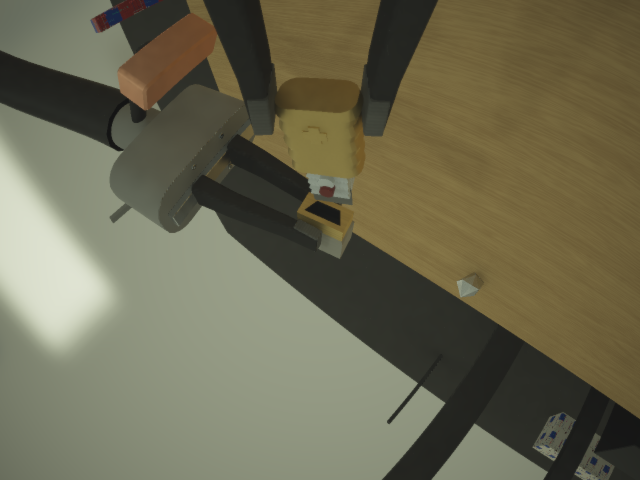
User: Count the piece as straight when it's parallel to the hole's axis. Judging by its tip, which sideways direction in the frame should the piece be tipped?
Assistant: Left
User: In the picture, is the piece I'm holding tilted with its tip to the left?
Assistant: No
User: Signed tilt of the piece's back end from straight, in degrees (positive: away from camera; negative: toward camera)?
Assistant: -2°
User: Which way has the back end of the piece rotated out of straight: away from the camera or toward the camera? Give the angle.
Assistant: Toward the camera, 2°
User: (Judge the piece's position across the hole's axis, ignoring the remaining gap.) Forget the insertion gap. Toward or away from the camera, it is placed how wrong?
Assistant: Too much toward the camera
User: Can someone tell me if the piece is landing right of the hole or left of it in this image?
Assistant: It's landing right of it.
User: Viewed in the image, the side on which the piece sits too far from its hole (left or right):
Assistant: Right
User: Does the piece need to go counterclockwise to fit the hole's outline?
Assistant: No
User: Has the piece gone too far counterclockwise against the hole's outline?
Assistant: Yes
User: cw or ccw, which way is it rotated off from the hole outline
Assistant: ccw
